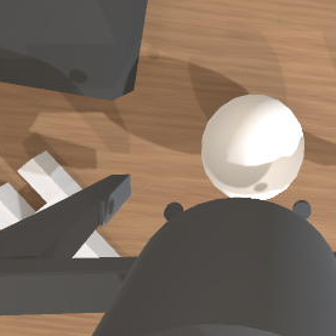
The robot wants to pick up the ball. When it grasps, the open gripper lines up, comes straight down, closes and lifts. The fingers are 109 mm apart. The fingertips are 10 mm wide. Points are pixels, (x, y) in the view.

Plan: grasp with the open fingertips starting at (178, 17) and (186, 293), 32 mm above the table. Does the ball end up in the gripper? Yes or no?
No
